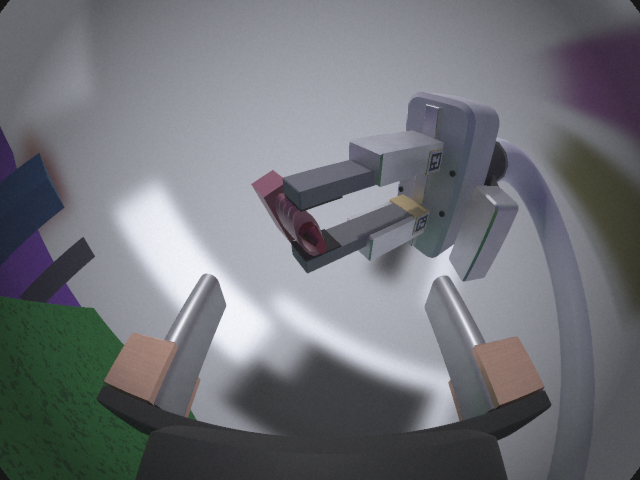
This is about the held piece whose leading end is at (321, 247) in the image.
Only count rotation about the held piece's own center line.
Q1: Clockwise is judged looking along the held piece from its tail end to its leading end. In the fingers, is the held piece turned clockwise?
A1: yes
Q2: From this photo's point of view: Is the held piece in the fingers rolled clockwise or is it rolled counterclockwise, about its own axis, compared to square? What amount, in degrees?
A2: counterclockwise, 18°
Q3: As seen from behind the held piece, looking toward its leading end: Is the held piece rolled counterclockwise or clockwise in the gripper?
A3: clockwise
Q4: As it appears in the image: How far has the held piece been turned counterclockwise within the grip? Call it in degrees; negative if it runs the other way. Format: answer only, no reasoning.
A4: 18
